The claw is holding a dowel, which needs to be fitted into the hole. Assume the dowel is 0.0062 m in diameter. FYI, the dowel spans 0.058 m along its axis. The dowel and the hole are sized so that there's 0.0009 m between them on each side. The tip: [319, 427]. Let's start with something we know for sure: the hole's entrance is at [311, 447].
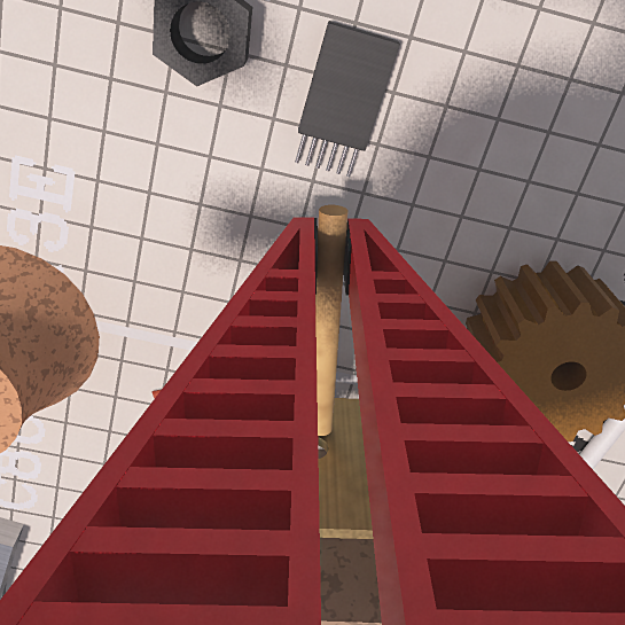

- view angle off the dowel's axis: 50 degrees
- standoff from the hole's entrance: 1.2 mm
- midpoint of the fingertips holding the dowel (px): [330, 241]
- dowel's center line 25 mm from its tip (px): [325, 341]
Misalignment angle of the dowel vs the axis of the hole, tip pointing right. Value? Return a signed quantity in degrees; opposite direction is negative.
0
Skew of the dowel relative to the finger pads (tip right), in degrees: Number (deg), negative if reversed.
-1
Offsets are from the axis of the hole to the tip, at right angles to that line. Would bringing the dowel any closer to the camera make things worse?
No
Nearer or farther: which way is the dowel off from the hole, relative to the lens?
Farther
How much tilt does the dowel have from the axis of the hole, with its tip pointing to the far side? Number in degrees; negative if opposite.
0
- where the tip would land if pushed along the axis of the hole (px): [319, 431]
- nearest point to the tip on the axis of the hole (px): [311, 443]
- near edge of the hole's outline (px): [310, 459]
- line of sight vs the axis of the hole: 48 degrees
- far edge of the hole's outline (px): [312, 436]
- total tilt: 0 degrees
